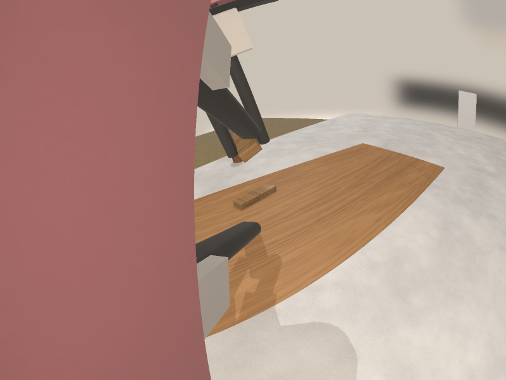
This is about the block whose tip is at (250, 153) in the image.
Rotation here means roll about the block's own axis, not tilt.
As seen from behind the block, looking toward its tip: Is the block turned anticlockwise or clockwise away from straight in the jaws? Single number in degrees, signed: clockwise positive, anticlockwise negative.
17.0
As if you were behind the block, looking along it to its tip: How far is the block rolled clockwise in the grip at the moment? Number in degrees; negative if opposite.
17.0
